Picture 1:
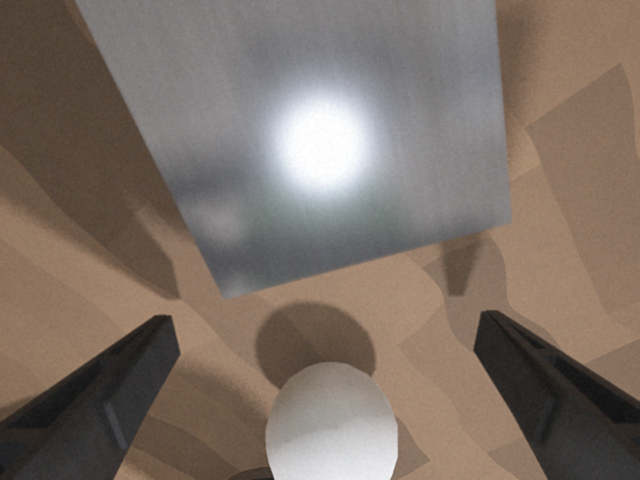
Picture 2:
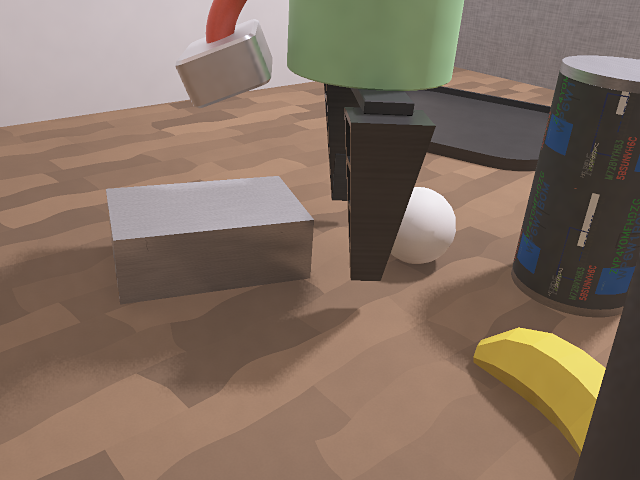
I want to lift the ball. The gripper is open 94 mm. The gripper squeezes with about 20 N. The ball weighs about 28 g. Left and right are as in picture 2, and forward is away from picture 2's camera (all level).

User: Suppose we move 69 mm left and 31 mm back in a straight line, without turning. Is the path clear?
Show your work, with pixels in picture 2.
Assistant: Path of the gripper's tip: [352, 233] to [226, 252]
Height above the table: 17 mm to 17 mm
After 36 mm, a finger hits the steel block at [278, 177].
Answer: No
